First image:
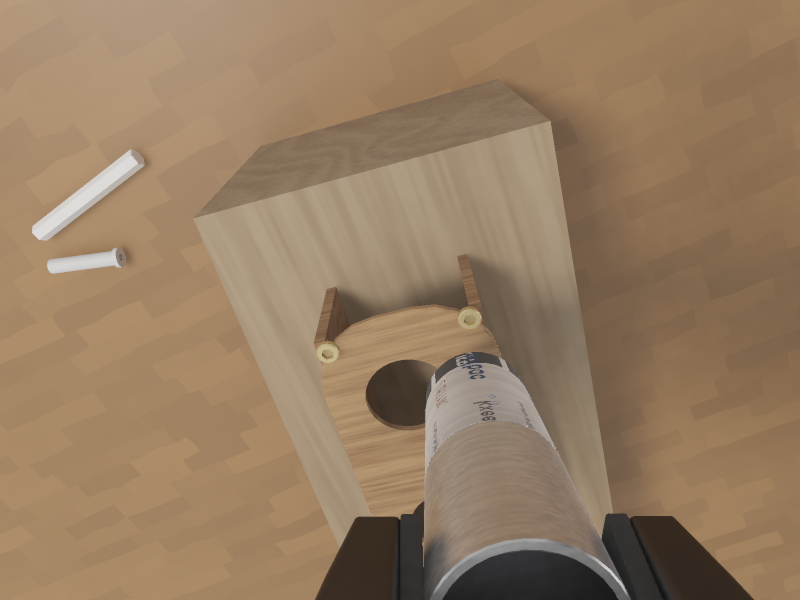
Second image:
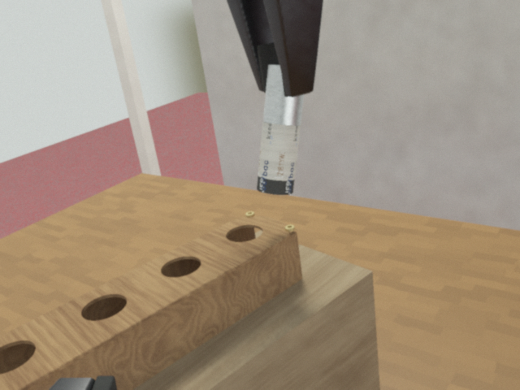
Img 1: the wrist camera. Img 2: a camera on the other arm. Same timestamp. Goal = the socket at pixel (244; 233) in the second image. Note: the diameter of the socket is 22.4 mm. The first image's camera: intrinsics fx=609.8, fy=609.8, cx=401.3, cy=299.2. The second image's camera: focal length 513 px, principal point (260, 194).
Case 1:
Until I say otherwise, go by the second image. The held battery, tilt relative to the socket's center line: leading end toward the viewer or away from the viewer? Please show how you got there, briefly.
If it were straight, the held battery would be seen about 68° from end-on
It's seen about 78° from end-on
Its rear end leans 78 - 68 = 10° away from the viewer, so its leading end points toward the viewer
Answer: Toward

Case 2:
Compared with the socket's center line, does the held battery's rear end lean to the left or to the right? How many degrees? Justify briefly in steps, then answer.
Leading end at (274, 191)
50 mm back along its center line: (283, 103)
If it were straight, that would be at (262, 105)
The difference has a component of 21.9 px to the right
At about 1.84 px/mm, that's 21.9 / 1.84 = 11.9 mm
Its rear end leans asin(11.9 / 50) = 14° that way, so its leading end points to the left
Answer: 14° right

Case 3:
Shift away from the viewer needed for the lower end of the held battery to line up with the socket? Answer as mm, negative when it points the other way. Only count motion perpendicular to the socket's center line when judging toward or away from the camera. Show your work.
The second image: leading end at (274, 191), socket at (244, 233)
The first image: leading end at (475, 399), socket at (408, 396)
Let g be the gap along the axis, d the offset away from the second image's camera, and s the offset to the right in the second image
s ≈ 21.4 mm
In the second image it looks 20.6 mm out along the axis: 0.9 g + 0.44 d - 0.02 s = 20.6
In the first image it looks 14.1 mm across the axis (right is positive): -0.91 d + 0.42 s = 14.1
Solving: g = 26.1 mm, d = -5.6 mm
Answer: 5.6
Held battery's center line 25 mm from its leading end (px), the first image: (486, 448)
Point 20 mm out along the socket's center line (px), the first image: (409, 446)
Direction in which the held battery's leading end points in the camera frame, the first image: [0.04, -0.17, 0.98]
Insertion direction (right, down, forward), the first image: [-0.01, -0.44, 0.90]
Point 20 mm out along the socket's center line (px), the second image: (239, 202)
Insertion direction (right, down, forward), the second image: [0.14, 0.92, 0.38]
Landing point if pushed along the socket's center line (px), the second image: (280, 231)
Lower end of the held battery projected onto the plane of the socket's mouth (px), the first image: (463, 338)

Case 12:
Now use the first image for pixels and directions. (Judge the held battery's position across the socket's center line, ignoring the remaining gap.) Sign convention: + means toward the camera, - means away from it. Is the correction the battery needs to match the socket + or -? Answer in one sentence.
The correction is -.

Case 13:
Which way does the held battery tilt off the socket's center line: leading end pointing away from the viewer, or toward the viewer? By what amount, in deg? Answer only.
17° away

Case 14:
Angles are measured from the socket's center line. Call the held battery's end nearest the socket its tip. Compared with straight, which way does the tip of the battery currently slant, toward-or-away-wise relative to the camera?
Away from the camera
